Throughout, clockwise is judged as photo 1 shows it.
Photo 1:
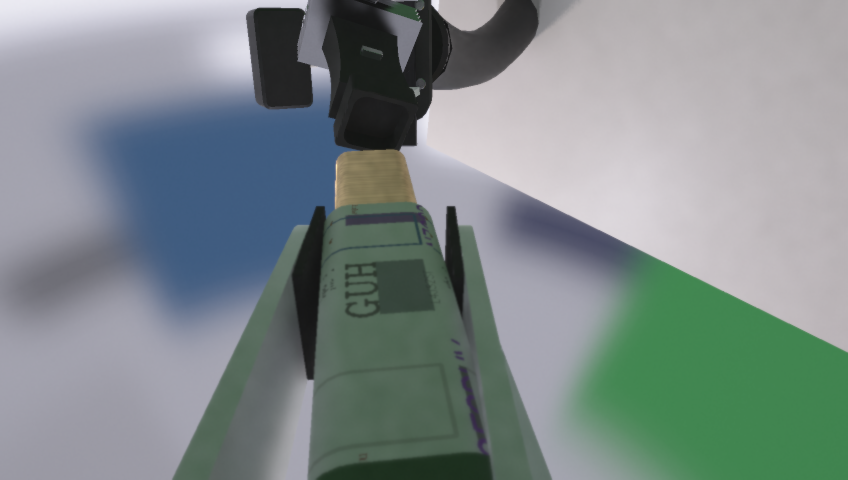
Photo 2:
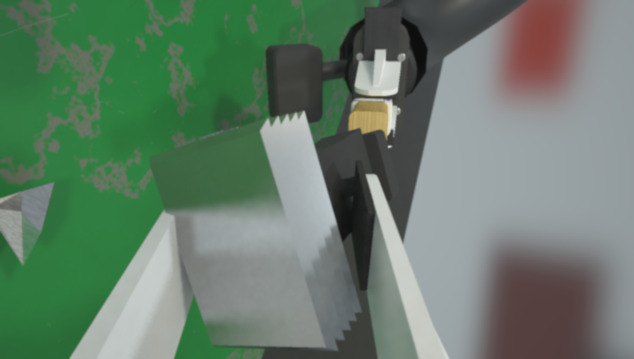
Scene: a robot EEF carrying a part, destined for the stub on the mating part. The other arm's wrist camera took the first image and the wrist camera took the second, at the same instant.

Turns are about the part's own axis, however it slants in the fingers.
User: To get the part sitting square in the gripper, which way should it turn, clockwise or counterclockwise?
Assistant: Counterclockwise
